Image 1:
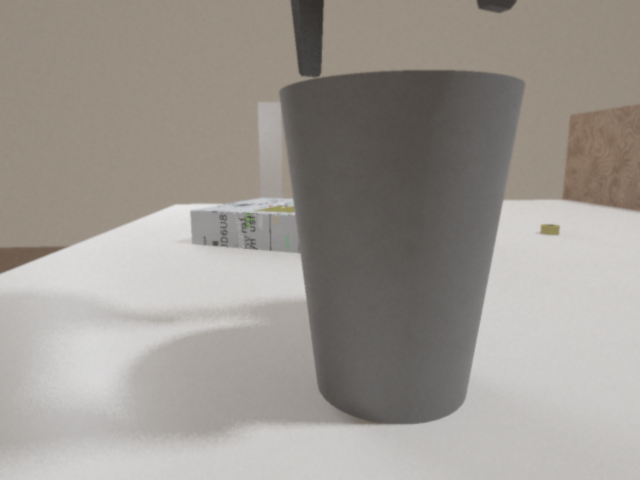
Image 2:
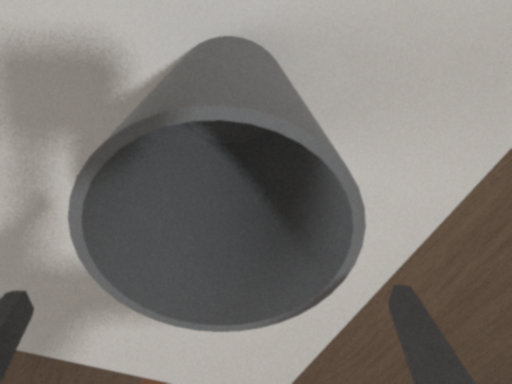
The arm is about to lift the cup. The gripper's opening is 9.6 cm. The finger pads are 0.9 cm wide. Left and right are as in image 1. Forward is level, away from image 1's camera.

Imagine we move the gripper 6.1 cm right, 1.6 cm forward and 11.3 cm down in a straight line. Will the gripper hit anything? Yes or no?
No
